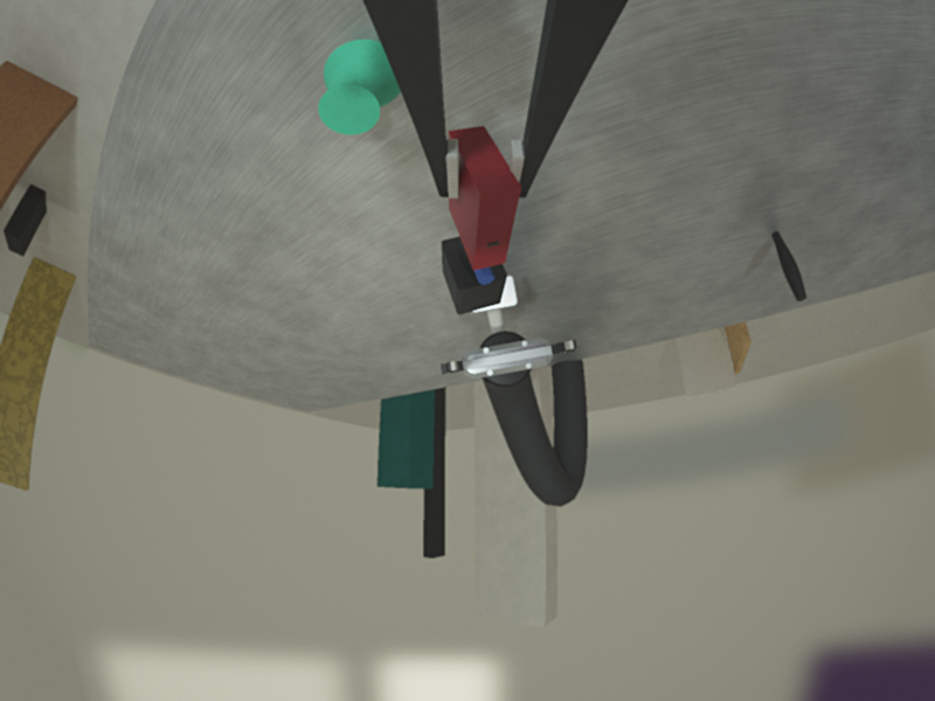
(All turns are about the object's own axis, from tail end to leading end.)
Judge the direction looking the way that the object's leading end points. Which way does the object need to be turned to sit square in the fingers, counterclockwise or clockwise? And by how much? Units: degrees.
Clockwise, 18°

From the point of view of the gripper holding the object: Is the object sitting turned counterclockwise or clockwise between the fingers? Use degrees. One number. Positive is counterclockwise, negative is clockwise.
+18

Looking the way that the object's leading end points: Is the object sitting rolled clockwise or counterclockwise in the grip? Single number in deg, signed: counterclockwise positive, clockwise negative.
+18
